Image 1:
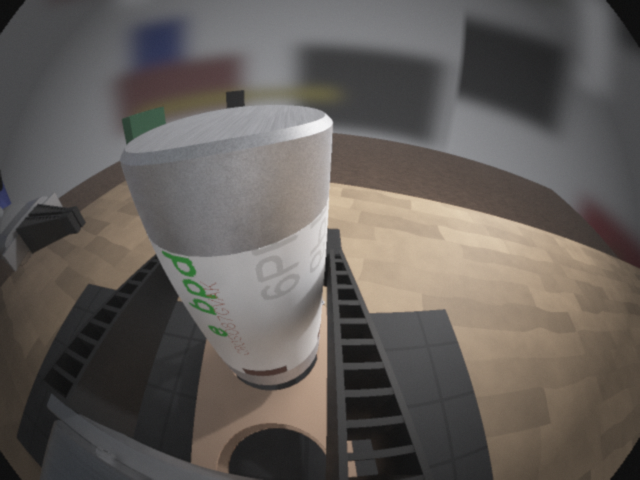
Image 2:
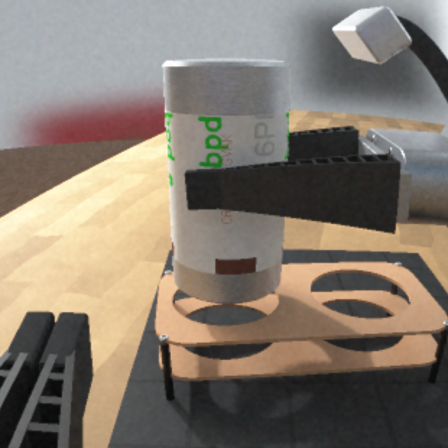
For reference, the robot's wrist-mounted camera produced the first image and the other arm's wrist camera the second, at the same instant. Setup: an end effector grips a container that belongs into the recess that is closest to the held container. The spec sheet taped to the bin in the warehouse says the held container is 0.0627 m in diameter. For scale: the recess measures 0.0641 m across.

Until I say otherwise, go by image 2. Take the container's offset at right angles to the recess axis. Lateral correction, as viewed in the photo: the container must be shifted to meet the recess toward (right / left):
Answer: Left

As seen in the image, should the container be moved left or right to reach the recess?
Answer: Left

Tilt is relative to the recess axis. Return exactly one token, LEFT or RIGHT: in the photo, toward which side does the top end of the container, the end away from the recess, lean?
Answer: RIGHT
